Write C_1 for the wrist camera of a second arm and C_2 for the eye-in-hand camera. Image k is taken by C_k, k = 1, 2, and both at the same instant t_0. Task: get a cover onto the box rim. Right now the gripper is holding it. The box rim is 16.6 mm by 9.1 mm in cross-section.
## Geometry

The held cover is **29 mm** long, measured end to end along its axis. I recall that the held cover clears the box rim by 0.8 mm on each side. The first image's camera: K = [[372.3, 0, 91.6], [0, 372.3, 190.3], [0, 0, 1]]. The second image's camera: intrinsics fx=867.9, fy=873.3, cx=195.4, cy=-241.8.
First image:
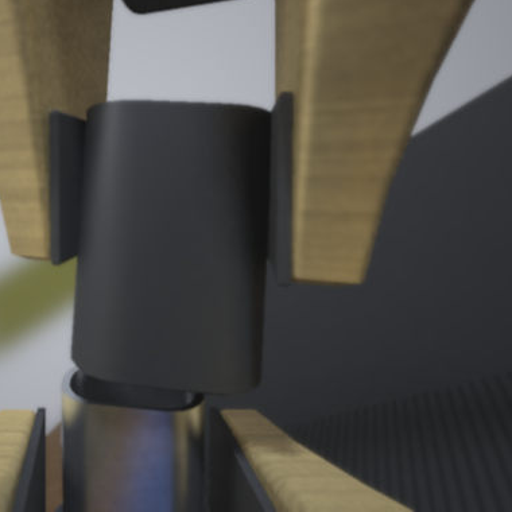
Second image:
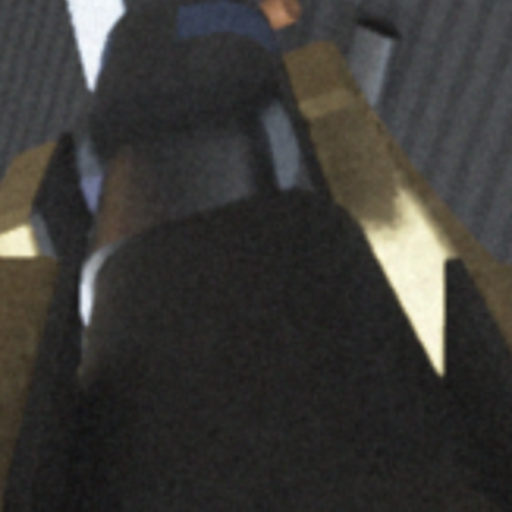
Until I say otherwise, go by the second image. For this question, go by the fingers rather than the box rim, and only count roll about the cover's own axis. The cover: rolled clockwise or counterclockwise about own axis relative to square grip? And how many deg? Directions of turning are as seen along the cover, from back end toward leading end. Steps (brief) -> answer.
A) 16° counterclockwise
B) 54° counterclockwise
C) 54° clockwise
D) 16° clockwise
Across its leading end, its midline runs from (94, 345) to (374, 257)
Square in the fingers, that would run from (89, 301) to (380, 300)
So it's rolled about 16° counterclockwise
Answer: A
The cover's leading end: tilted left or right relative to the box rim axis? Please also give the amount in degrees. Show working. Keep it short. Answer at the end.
Leading end at (236, 301)
10 mm back along its center line: (250, 388)
If it were straight, that would be at (244, 406)
The difference has a component of 7.2 px right
At about 16.34 px/mm, that's 7.2 / 16.34 = 0.4 mm
Its back end leans asin(0.4 / 10) = 2° that way, so its leading end points left
Answer: left, 2°
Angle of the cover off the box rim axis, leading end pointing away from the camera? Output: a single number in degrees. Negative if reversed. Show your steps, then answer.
If it were straight, the cover would be seen about 33° from end-on
It's seen about 27° from end-on
Its back end leans 33 - 27 = 6° toward the camera, so its leading end points away from the camera
Answer: +6
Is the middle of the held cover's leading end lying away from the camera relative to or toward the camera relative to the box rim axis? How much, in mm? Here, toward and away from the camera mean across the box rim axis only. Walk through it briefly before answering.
The second image: leading end at (236, 301), box rim at (188, 286)
The first image: leading end at (161, 362), box rim at (131, 383)
Let g be the gap along the axis, d the offset away from the second image's camera, and s the offset to the right in the second image
s ≈ 3.5 mm
In the second image it looks 0.9 mm out along the axis: 0.53 g + 0.85 d - 0.04 s = 0.9
In the first image it looks 2.4 mm out along the axis: 0.87 g - 0.49 d - 0.11 s = 2.4
Solving: g = 2.9 mm, d = -0.6 mm
Answer: toward, 0.6 mm
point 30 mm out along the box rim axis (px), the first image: (130, 127)
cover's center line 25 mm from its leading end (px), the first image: (173, 148)
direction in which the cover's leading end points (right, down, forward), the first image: [-0.07, 1.00, -0.04]
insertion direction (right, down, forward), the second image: [-0.01, -0.02, 1.00]
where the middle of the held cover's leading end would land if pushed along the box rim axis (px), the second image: (234, 277)
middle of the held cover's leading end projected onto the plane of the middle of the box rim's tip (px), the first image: (161, 386)
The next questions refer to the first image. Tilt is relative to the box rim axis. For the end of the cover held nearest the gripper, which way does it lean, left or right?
right
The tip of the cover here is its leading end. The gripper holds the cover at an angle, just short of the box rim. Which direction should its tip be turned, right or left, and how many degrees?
Right, 3 degrees
